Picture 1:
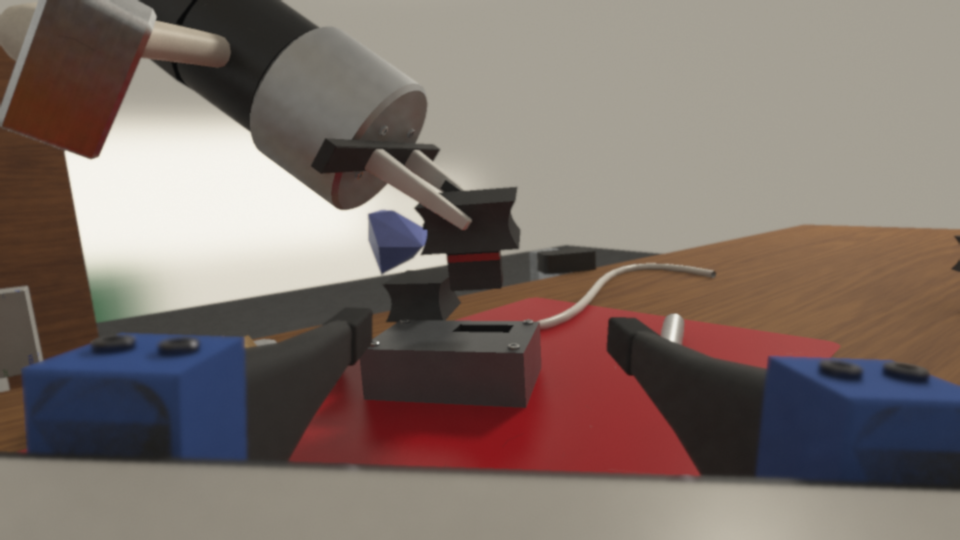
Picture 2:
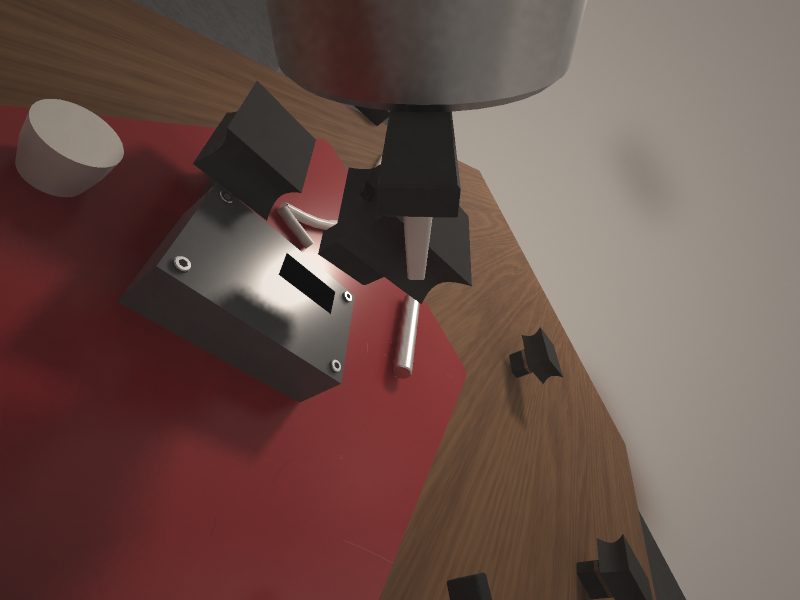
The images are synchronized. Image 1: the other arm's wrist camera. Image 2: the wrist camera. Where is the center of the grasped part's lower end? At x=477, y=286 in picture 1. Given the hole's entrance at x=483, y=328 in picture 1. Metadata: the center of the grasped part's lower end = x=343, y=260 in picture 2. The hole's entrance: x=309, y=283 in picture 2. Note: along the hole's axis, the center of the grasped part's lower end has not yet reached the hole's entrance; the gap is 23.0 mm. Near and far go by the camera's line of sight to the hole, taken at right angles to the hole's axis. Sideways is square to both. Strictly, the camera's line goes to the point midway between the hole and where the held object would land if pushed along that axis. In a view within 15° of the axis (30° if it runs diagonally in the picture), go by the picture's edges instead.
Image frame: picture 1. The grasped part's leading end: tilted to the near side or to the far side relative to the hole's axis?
Far side
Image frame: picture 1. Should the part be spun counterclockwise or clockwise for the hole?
Clockwise
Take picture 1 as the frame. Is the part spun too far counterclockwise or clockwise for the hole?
Counterclockwise
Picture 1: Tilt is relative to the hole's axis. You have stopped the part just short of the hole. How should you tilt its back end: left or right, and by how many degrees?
Right, 2°
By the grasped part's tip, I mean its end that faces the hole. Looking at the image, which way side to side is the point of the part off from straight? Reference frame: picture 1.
Right
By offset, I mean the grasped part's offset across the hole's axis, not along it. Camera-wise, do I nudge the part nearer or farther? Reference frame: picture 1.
farther
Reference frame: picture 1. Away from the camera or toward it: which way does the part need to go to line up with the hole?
away
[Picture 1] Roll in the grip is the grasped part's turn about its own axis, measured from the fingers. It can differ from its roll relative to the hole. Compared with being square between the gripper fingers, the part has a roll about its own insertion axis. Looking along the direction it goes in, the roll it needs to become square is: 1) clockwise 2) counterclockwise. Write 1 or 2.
1
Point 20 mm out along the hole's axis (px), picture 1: x=481, y=291
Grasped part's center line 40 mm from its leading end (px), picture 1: x=469, y=210
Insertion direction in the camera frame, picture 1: [0.06, 0.98, 0.16]
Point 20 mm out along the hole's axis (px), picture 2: x=341, y=263
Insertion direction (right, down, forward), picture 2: [-0.79, 0.43, 0.44]
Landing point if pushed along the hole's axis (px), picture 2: x=306, y=284
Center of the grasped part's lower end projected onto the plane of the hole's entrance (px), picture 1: x=480, y=329
